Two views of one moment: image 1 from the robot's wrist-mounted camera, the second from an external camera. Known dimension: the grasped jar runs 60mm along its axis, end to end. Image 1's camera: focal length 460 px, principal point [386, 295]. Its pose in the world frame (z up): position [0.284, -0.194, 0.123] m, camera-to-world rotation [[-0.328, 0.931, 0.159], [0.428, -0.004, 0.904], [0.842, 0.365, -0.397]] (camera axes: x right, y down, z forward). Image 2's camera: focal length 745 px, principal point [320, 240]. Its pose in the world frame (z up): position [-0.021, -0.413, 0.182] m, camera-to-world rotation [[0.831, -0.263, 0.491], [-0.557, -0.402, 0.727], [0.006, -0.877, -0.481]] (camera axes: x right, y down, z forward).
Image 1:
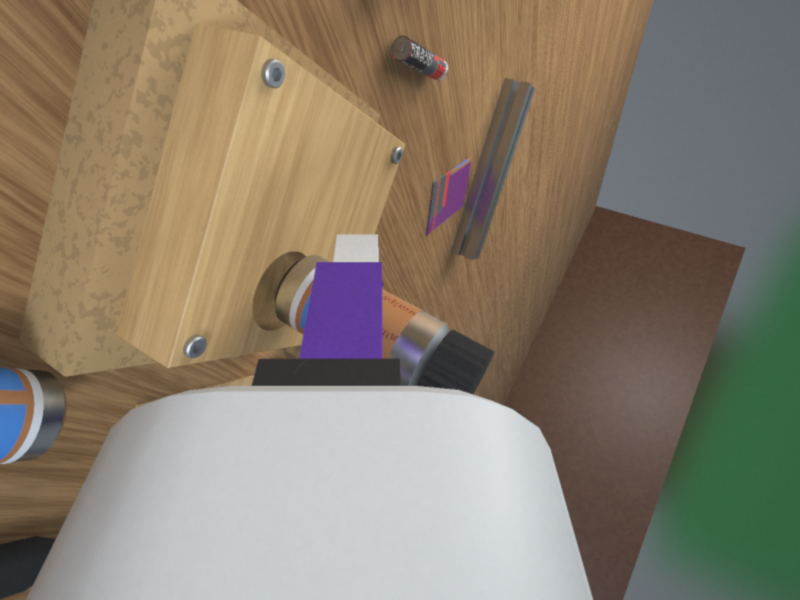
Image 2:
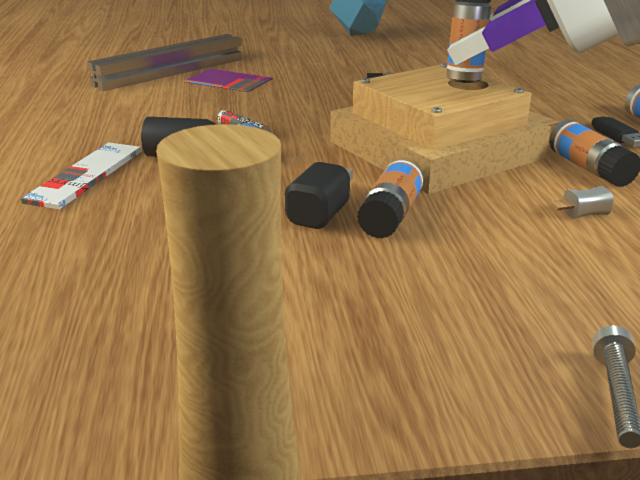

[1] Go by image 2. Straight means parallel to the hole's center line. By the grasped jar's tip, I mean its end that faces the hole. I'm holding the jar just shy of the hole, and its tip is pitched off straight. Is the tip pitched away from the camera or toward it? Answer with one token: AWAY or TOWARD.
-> TOWARD
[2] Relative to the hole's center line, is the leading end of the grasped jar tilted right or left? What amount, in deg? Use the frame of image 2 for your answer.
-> Left, 1°
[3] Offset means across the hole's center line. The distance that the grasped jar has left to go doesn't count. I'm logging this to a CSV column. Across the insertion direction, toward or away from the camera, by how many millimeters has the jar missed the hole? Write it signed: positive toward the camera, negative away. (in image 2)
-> 1.0
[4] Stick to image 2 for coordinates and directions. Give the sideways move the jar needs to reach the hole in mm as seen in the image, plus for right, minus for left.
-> +2.9 mm
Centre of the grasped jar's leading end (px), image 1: [296, 285]
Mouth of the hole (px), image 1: [284, 291]
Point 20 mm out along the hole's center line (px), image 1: [337, 317]
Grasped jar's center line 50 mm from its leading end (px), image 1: [441, 368]
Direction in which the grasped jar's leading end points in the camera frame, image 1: [-0.84, -0.45, 0.31]
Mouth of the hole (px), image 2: [468, 84]
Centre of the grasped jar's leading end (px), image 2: [463, 80]
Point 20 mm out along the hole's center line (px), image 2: [471, 52]
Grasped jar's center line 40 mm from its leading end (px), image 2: [471, 14]
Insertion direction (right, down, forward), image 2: [-0.01, 0.88, 0.48]
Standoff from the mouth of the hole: 2.5 mm
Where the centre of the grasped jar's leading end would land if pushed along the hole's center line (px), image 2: [463, 84]
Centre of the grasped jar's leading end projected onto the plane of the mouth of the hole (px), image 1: [289, 282]
